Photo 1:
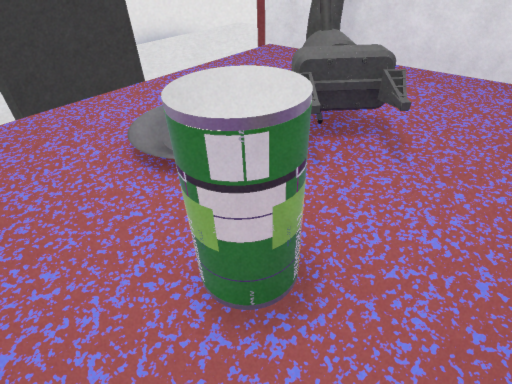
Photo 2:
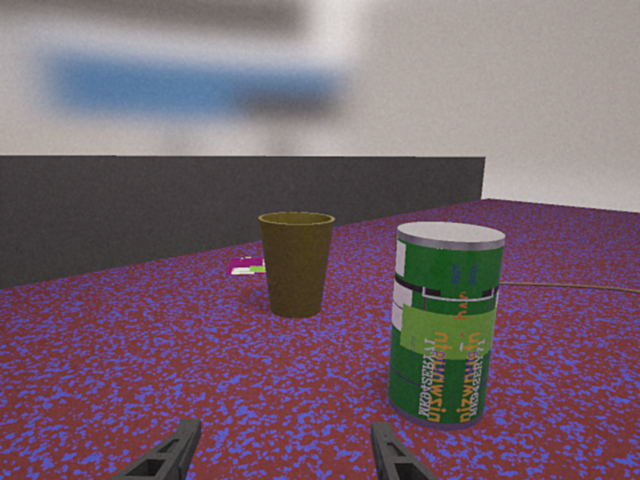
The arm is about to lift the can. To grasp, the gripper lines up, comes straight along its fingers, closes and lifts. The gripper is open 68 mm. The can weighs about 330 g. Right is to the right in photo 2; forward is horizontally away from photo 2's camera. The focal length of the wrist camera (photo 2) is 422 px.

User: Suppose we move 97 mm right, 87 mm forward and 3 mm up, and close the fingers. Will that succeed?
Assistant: No.
